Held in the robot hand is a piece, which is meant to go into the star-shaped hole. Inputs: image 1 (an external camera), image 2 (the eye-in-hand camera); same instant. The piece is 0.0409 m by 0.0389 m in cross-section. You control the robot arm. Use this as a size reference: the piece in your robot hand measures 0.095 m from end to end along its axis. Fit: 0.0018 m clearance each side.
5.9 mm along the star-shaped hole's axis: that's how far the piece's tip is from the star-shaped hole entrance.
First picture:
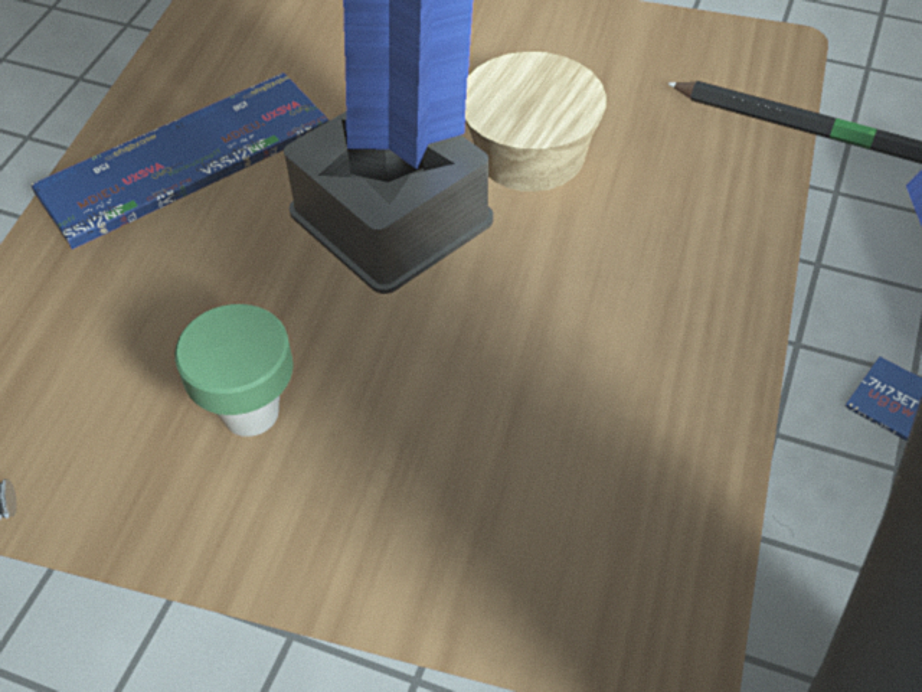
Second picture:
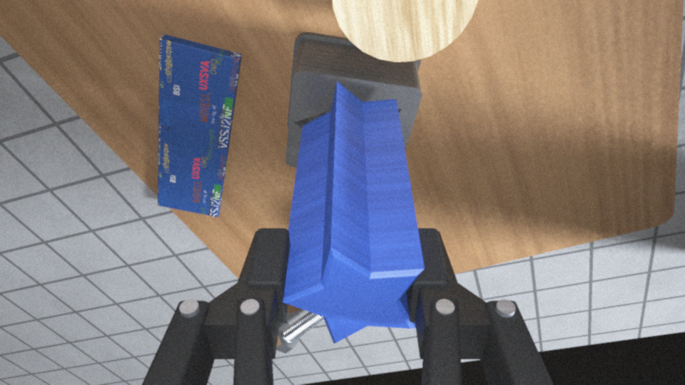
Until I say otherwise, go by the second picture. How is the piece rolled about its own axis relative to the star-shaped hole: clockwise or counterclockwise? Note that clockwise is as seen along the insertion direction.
counterclockwise
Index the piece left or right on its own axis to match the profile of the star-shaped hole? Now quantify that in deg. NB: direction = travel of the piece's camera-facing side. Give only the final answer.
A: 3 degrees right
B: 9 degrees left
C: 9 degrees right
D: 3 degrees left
C
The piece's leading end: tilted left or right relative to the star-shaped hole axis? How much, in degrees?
1 degree left
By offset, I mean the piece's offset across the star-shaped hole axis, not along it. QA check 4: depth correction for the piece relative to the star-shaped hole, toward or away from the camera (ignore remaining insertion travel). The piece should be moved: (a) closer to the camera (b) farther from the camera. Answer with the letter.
b
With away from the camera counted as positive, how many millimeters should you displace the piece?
7.5 mm
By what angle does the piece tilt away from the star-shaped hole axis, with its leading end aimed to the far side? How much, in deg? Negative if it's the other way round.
5
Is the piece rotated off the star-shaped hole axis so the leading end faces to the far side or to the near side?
far side
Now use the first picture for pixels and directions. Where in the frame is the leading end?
[401, 131]
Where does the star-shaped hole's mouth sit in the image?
[385, 154]
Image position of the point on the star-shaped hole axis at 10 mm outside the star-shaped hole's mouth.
[383, 132]
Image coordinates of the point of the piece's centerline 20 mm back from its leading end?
[402, 83]
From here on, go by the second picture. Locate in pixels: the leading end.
[353, 124]
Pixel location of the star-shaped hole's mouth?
[349, 130]
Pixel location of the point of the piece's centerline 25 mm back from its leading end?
[354, 157]
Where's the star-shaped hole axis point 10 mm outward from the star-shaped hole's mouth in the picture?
[349, 144]
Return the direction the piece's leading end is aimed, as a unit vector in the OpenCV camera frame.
[0.00, -0.63, 0.78]
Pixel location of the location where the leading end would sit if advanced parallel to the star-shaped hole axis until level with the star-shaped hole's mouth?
[353, 116]
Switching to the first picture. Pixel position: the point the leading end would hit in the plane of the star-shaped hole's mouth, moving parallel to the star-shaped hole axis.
[402, 144]
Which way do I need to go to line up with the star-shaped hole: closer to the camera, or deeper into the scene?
Closer to the camera.
